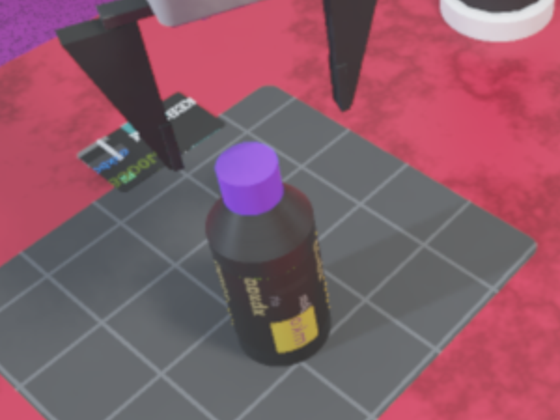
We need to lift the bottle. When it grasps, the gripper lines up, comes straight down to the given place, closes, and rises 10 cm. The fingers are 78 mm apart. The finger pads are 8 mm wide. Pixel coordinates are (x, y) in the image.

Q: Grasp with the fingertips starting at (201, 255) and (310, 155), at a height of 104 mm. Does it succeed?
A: Yes.
